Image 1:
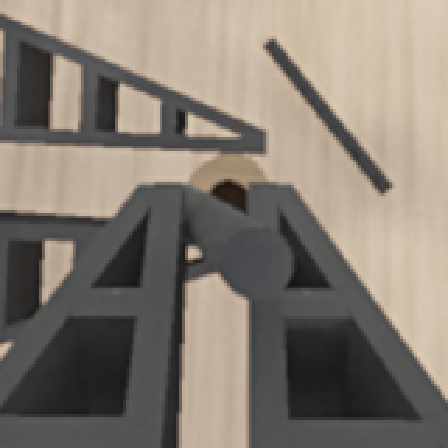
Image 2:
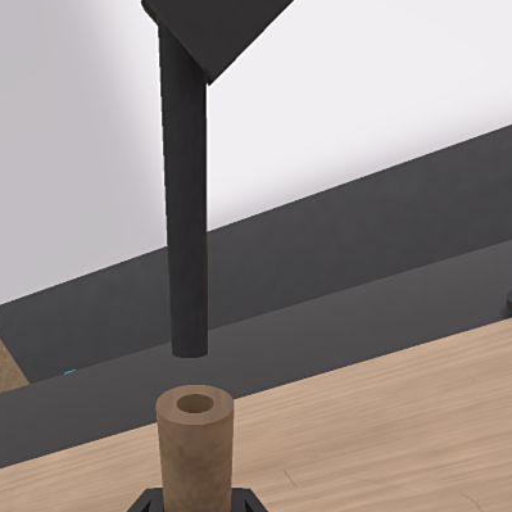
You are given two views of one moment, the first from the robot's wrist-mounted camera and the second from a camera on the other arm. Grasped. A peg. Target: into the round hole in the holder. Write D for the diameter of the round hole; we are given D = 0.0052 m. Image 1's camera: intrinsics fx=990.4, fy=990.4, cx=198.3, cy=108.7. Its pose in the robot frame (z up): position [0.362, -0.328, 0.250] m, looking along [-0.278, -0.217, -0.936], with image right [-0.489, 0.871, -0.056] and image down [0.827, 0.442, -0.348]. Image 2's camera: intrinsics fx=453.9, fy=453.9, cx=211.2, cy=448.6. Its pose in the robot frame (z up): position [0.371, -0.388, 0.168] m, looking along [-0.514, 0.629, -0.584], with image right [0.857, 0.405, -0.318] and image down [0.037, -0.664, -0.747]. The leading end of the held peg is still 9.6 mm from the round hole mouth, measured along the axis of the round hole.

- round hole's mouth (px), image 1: (228, 201)
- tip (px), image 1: (182, 202)
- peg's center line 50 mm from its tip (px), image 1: (252, 260)
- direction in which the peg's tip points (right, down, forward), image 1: [-0.10, 0.03, 0.99]
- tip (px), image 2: (189, 352)
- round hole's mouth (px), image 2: (195, 403)
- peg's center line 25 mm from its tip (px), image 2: (183, 81)
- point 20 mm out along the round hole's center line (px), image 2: (191, 247)
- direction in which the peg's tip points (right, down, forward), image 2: [0.00, 0.88, 0.47]
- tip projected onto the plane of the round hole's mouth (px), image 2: (192, 422)
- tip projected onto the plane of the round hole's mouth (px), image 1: (187, 197)
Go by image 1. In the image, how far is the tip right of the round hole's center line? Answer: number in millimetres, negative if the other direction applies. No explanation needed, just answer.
-4.8
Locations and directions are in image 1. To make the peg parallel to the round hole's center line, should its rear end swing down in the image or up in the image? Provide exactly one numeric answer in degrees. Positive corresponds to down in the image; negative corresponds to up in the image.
0
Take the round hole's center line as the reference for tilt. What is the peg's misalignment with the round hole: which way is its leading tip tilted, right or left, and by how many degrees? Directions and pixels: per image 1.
Left, 8 degrees
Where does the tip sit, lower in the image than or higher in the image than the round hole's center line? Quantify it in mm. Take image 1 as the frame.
higher, 0.5 mm
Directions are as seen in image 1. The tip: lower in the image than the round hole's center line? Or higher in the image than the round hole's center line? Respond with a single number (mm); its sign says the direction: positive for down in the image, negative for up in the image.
-0.5
